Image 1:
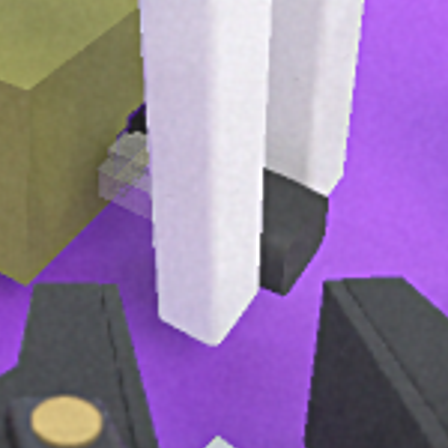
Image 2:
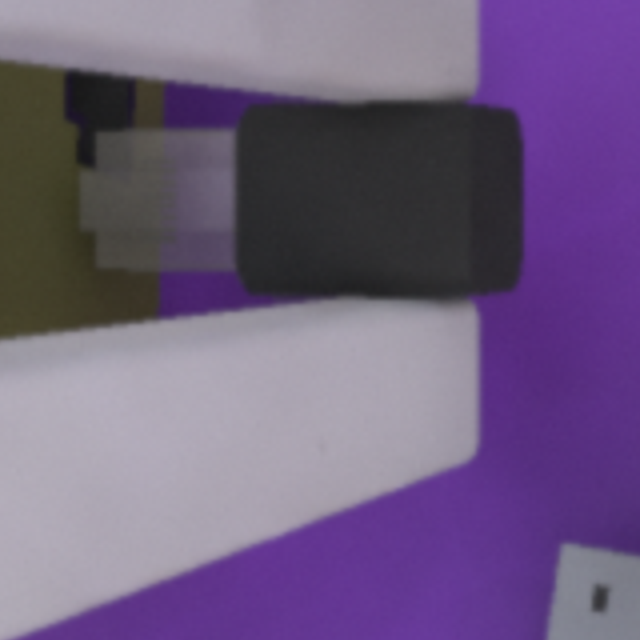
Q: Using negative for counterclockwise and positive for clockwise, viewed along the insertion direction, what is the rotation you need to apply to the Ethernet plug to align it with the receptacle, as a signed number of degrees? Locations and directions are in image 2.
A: +10°
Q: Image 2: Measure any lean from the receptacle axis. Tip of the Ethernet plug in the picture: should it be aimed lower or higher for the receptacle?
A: lower
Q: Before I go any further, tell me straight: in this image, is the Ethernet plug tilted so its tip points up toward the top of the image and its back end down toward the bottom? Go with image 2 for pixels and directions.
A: Yes
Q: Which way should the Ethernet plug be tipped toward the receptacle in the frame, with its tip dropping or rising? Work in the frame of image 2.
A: dropping
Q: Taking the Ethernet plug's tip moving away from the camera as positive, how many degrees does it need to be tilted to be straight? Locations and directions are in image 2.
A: -3°
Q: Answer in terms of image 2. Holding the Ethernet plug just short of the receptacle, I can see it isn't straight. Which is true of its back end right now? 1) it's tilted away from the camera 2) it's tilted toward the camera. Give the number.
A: 2
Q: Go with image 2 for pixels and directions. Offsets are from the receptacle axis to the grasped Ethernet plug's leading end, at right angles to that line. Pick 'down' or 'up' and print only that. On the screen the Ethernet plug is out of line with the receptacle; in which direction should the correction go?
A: up
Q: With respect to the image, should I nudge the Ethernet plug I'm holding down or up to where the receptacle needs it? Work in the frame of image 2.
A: up
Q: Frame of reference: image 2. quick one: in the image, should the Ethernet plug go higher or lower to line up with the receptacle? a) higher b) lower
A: a
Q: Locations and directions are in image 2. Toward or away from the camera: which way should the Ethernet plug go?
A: Away from the camera
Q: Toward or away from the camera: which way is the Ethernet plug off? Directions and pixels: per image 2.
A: Toward the camera
